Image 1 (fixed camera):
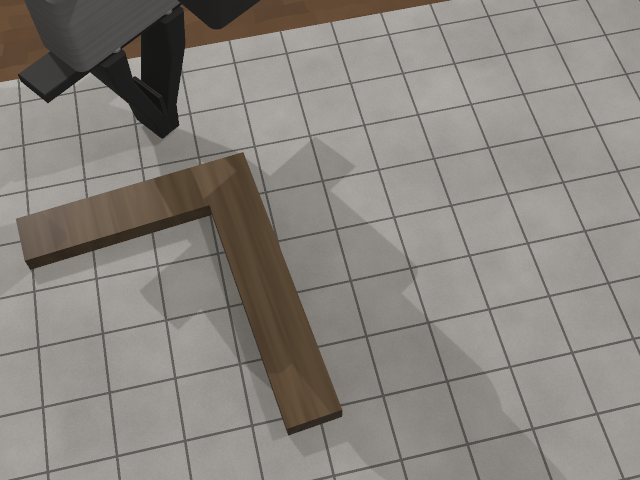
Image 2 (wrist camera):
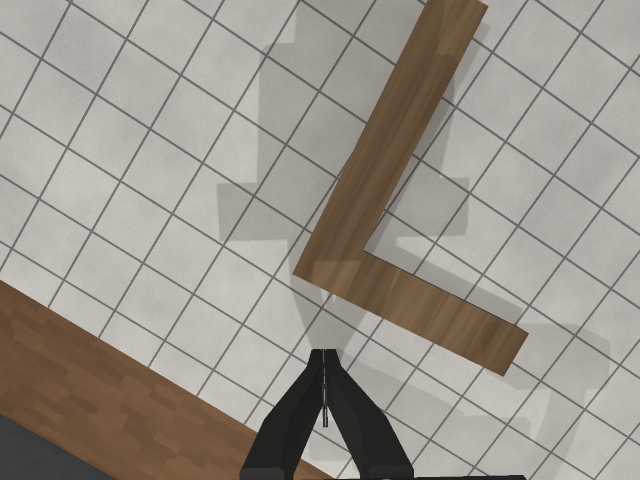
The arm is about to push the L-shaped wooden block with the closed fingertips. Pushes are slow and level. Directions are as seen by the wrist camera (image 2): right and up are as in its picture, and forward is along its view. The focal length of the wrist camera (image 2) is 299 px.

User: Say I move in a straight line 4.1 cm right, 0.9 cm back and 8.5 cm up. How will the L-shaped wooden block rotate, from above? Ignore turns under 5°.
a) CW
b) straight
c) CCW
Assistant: b

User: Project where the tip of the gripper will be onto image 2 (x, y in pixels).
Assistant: (402, 214)

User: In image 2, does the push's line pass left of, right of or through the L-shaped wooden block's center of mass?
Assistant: Through it
